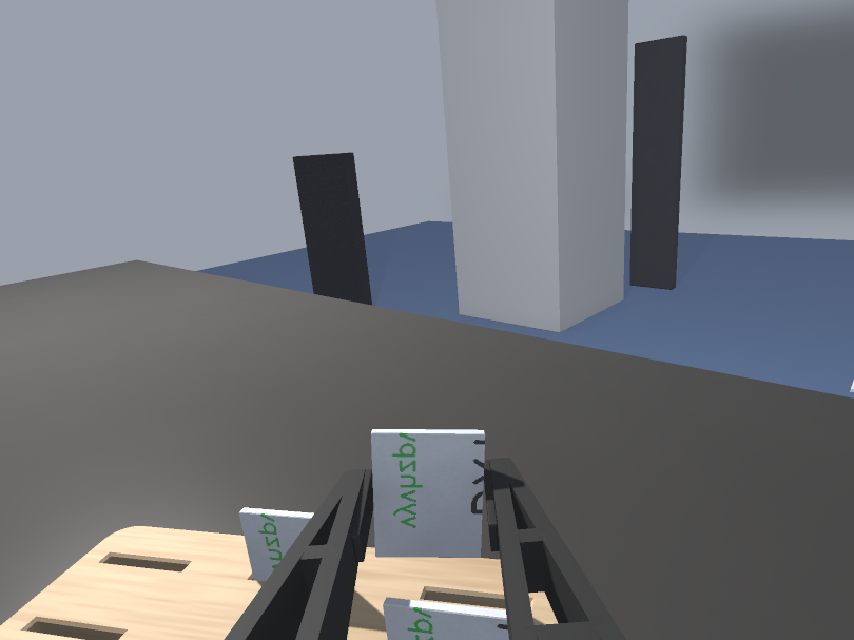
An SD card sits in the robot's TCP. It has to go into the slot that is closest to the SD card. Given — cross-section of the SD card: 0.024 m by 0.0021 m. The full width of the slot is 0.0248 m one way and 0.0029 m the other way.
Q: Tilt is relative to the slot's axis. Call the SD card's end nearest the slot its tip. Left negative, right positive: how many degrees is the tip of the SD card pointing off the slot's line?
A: -5°
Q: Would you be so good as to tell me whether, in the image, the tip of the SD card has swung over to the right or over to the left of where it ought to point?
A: It has swung 5° over to the left.
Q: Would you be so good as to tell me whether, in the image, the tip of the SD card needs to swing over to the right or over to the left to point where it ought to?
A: It needs to swing 5° over to the right.
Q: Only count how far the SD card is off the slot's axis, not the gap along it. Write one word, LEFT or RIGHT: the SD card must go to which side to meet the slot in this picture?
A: RIGHT
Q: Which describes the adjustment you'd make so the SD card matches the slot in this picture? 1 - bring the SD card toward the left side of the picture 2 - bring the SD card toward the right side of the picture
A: 2
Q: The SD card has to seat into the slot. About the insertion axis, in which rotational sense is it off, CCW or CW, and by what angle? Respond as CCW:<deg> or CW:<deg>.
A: CCW:13
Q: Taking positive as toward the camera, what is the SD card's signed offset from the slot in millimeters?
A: -3 mm
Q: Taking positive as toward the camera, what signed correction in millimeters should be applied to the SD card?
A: +3 mm
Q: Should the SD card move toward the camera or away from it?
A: toward
